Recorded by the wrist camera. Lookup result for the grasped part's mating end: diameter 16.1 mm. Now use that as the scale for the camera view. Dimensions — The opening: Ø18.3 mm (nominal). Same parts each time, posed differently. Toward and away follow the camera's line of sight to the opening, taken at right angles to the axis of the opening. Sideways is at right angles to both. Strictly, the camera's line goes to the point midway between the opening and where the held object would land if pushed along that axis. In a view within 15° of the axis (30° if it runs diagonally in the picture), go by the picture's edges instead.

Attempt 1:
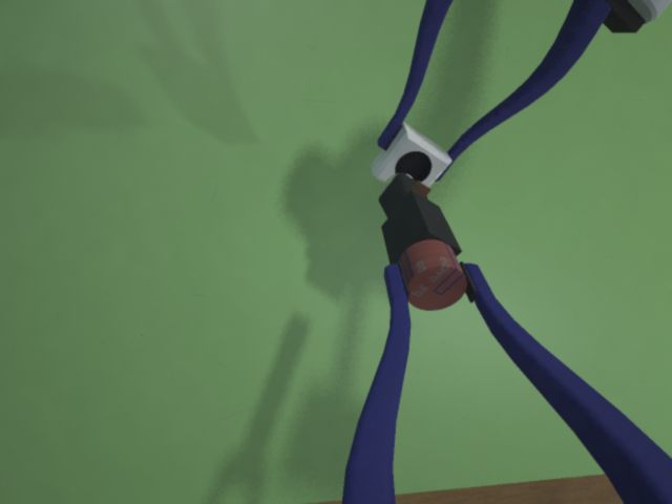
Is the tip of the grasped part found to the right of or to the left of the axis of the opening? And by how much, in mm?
left, 9.6 mm

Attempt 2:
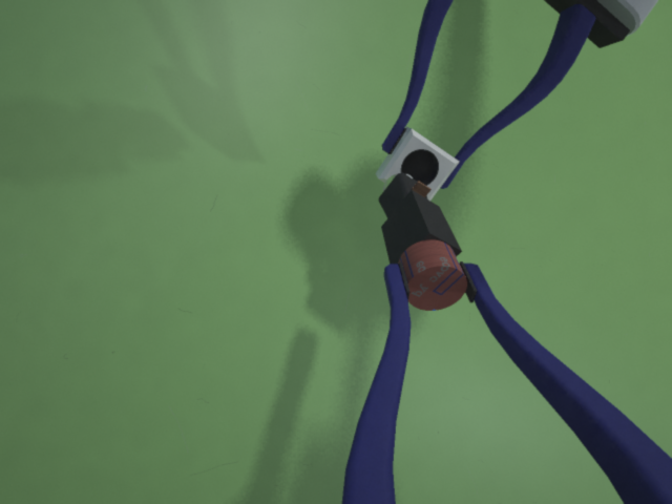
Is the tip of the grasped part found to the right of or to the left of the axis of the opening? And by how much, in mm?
left, 11.5 mm

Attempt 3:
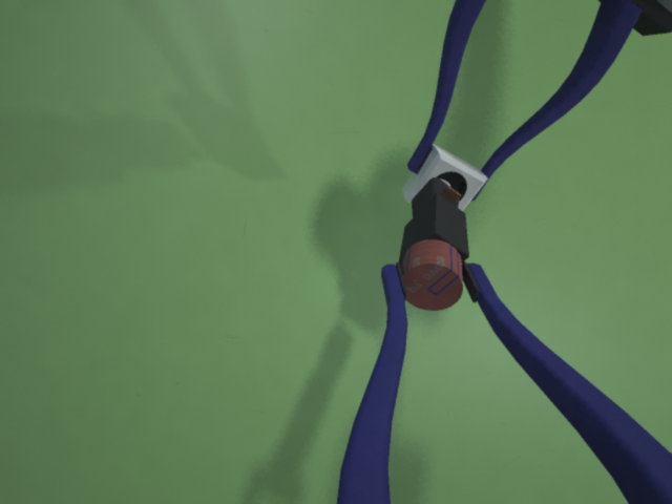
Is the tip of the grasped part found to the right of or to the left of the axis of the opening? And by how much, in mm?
left, 5.7 mm
